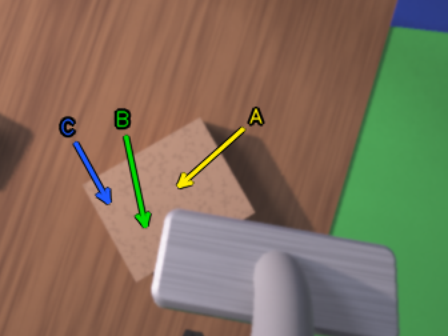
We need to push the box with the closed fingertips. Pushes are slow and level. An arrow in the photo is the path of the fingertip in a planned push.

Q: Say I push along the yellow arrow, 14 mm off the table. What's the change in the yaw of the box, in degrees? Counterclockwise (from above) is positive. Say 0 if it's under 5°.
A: 0
